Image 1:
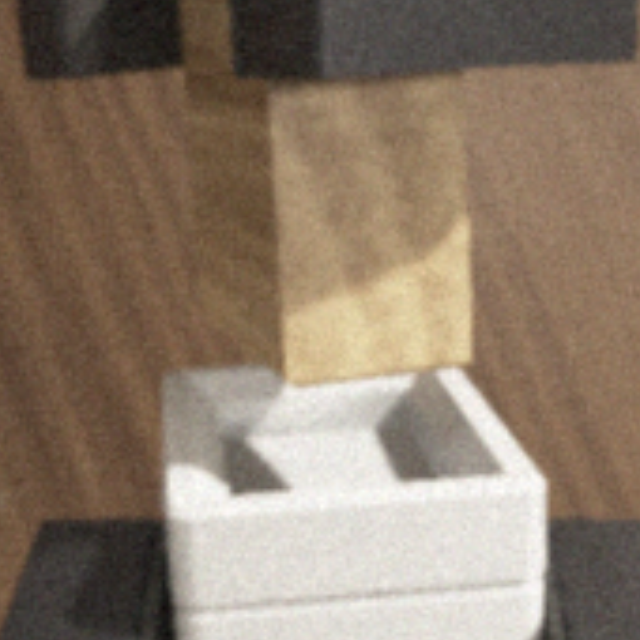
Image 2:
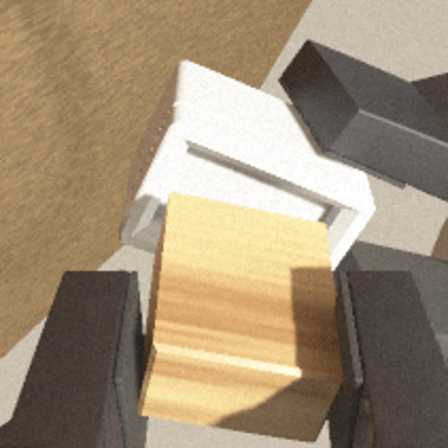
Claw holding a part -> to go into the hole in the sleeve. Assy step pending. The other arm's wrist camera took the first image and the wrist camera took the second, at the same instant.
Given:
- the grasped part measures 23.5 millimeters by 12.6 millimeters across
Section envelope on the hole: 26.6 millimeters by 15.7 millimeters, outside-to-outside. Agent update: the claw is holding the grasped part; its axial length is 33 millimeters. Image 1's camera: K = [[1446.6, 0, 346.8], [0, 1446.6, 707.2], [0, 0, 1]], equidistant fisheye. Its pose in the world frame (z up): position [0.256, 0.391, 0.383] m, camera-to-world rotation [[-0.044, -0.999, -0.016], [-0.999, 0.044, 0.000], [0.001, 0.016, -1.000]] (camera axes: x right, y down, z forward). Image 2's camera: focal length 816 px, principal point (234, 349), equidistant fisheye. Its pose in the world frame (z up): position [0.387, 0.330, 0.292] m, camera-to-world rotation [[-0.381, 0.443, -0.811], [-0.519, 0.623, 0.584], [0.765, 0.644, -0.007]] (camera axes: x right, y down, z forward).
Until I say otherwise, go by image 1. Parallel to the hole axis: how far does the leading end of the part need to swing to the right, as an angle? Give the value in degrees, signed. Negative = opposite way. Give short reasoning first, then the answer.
Leading end at (326, 344)
10 mm back along its center line: (318, 208)
If it were straight, that would be at (320, 208)
The difference has a component of 1.6 px to the left
At about 14.32 px/mm, that's 1.6 / 14.32 = 0.1 mm
Its back end leans asin(0.1 / 10) = 1° that way, so its leading end points to the right
Final answer: -1
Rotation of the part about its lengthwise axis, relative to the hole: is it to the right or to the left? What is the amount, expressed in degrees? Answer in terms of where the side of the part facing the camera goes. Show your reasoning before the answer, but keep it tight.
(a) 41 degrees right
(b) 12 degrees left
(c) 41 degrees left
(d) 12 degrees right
Across its leading end, its midline runs from (250, 354) to (399, 335)
Matched to the hole, that would run from (247, 351) to (403, 338)
So it's rolled about 12° to the right
Final answer: d
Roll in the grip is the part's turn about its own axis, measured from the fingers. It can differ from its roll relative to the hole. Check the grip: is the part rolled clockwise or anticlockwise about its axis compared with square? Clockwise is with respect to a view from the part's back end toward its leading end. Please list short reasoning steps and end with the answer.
Across its leading end, its midline runs from (250, 354) to (399, 335)
Square in the fingers, that would run from (257, 358) to (391, 332)
So it's rolled about 14° clockwise
Final answer: Clockwise
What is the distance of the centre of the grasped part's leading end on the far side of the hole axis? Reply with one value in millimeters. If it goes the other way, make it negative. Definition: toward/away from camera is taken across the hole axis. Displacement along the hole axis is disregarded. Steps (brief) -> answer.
Image 1: leading end at (326, 344), hole at (328, 418)
Image 2: leading end at (238, 238), hole at (245, 223)
Let g be the gap along the axis, d the offset away from image 1's camera, and s the offset to the right in image 1
s ≈ 0.1 mm
In image 1 it looks 5.3 mm out along the axis: 0.96 g + 0.29 d = 5.3
In image 2 it looks -1.2 mm across the axis (right is positive): -0.83 d + 0.55 s = -1.2
Solving: g = 5.1 mm, d = 1.5 mm
Final answer: 1.5
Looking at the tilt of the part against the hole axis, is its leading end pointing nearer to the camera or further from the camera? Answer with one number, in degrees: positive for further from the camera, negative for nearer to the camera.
-1
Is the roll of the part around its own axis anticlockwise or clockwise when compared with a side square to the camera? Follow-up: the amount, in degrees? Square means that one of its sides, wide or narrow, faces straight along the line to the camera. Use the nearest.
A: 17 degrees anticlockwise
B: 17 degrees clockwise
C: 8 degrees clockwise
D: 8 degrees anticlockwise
A
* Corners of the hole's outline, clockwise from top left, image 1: (213, 379), (406, 365), (472, 468), (228, 486)
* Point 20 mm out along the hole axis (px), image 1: (316, 142)
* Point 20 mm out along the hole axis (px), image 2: (248, 306)
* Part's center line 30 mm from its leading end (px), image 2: (239, 382)
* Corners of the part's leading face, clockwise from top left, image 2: (173, 193), (319, 223), (298, 280), (159, 253)
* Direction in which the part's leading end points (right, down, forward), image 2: [0.00, -0.69, 0.72]
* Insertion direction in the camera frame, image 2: [-0.01, -0.69, 0.72]
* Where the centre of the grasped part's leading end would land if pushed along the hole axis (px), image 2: (237, 219)
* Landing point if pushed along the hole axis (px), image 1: (329, 412)
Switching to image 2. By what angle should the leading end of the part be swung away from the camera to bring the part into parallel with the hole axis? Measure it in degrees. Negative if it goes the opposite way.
0
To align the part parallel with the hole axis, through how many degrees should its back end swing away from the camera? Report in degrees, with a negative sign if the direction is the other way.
0
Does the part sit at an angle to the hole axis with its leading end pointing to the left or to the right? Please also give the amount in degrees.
Right, 1 degree
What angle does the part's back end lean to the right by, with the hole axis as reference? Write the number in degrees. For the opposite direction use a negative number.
-1
